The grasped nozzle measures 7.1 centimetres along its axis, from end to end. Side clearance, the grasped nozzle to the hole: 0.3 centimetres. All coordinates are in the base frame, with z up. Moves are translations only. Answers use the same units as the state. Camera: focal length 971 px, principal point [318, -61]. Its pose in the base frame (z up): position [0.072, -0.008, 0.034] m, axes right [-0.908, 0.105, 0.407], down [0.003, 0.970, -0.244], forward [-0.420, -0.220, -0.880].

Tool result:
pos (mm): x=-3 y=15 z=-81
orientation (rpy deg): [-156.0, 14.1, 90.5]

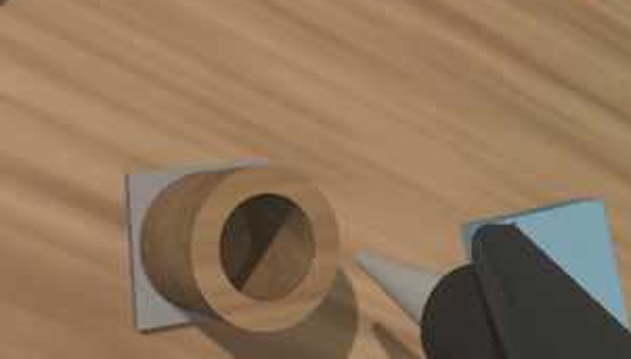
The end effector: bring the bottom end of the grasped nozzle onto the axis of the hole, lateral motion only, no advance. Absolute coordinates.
x=13 y=11 z=-81
